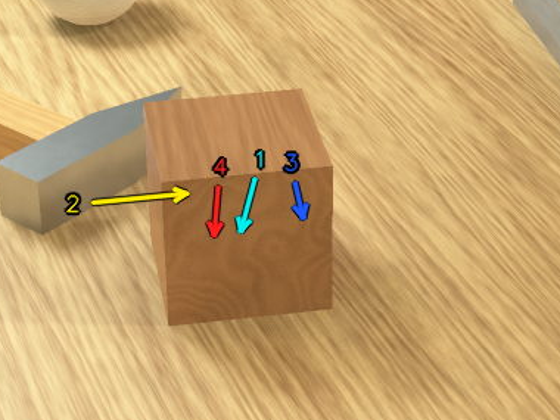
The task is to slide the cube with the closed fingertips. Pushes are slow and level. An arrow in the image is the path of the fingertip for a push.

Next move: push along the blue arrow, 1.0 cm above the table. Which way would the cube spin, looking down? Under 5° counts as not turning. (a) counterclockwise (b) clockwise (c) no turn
b
